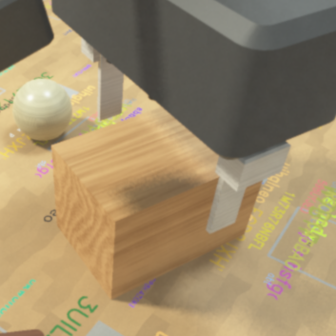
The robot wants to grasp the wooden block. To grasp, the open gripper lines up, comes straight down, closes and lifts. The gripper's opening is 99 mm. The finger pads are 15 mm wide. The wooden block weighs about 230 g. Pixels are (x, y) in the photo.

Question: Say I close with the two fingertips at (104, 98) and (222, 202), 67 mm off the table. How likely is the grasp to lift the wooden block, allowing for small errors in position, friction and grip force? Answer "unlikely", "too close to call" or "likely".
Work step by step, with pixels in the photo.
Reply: Way in: clear.
Between the pads: nothing. They close 5 mm short of it.
Answer: unlikely
